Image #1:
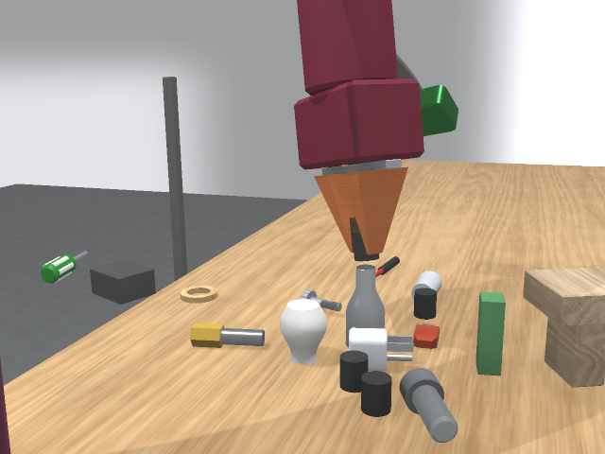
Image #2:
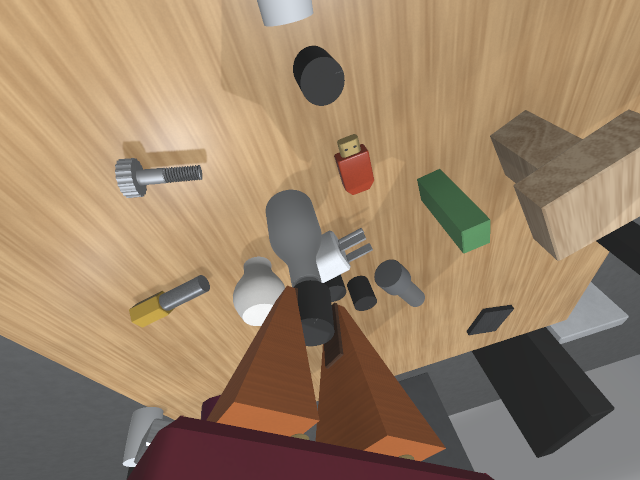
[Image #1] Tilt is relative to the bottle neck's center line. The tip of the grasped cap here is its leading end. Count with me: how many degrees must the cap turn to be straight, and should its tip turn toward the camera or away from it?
9.3 degrees, away from the camera.

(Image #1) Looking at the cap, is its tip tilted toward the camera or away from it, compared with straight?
toward

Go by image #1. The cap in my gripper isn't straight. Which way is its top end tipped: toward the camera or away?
Away from the camera.

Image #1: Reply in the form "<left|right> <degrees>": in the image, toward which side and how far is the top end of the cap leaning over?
left 5.6

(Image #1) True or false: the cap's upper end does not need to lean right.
false

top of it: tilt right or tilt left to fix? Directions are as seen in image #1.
right
